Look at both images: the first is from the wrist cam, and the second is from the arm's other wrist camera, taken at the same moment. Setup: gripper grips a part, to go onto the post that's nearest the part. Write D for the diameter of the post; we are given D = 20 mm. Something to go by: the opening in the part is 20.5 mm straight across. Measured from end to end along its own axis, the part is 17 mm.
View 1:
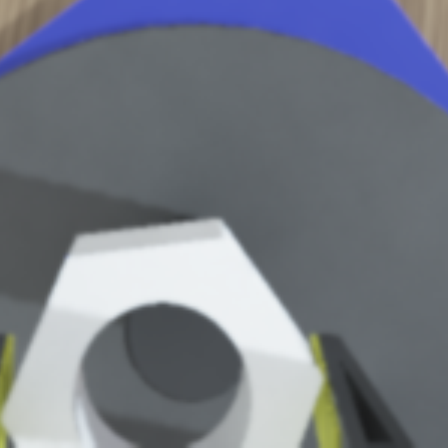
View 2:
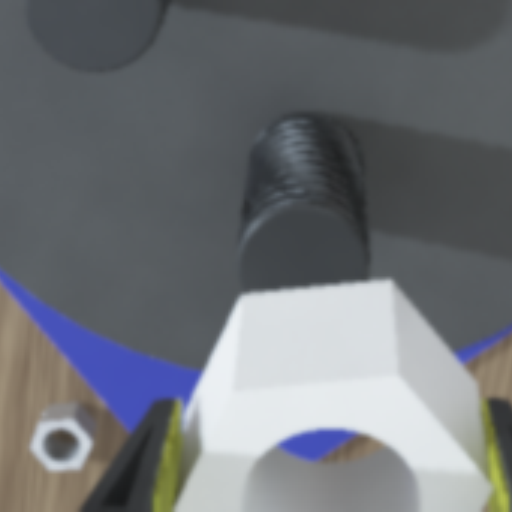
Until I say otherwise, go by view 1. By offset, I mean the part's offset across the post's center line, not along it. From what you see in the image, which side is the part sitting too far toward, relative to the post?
The left

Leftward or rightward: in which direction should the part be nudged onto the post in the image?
Rightward

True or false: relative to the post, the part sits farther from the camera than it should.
False

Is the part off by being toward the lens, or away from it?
Toward the lens, 3 mm.

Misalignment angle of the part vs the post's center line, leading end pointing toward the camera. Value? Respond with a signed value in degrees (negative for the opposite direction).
-4

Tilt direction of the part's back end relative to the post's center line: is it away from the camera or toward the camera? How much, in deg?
Toward, 4°
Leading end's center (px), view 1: [162, 361]
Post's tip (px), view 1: [191, 332]
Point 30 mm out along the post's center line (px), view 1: [196, 407]
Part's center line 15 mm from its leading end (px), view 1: [162, 393]
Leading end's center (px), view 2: [331, 395]
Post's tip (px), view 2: [302, 266]
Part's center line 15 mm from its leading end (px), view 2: [331, 489]
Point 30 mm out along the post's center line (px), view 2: [297, 403]
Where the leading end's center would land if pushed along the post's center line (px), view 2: [331, 287]
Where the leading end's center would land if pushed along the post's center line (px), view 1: [162, 307]

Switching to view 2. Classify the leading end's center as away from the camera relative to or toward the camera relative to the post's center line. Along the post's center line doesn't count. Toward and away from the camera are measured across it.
Away
